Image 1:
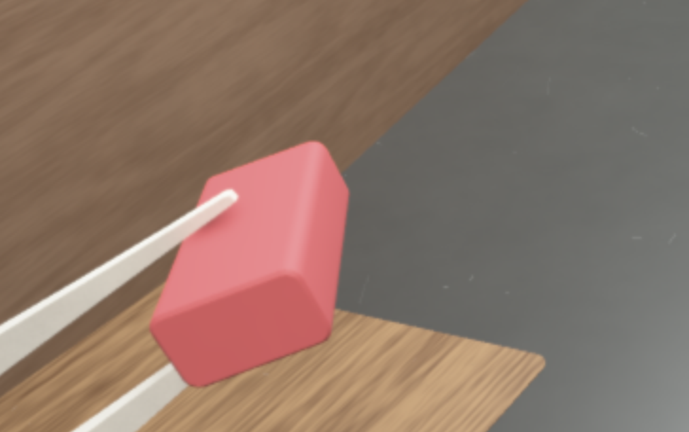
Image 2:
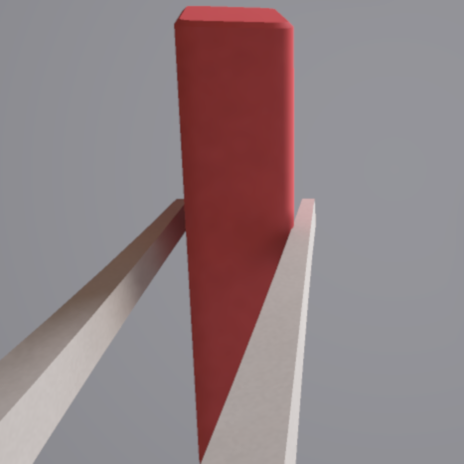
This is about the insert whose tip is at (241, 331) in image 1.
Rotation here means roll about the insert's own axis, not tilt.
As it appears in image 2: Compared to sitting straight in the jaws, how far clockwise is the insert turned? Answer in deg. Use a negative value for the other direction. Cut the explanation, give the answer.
-15

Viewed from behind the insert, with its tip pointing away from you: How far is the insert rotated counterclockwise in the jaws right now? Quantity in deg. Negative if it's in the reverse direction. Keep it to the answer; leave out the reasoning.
15

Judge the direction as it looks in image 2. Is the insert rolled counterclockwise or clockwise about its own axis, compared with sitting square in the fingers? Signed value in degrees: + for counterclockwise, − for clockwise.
15

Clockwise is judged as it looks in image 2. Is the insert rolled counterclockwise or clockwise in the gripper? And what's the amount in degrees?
counterclockwise, 15°
